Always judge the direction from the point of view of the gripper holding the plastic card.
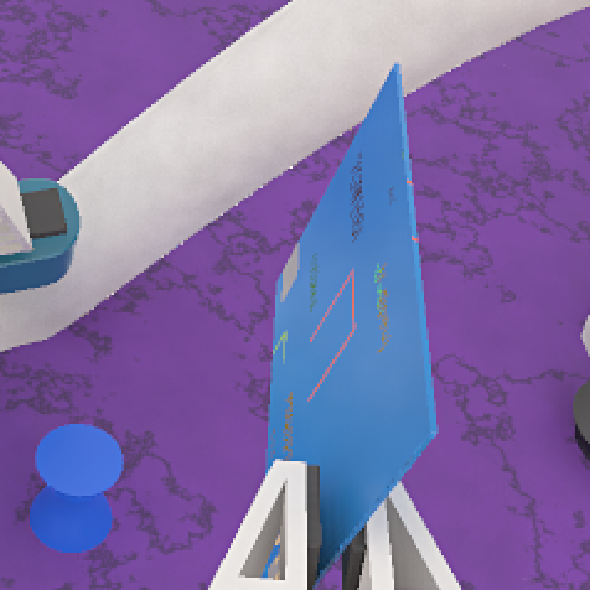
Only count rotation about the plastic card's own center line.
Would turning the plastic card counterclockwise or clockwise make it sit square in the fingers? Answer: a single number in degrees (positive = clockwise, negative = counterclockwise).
-18.0
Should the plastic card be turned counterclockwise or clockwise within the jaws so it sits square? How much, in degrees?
18.0° counterclockwise
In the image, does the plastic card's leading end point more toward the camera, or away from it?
away
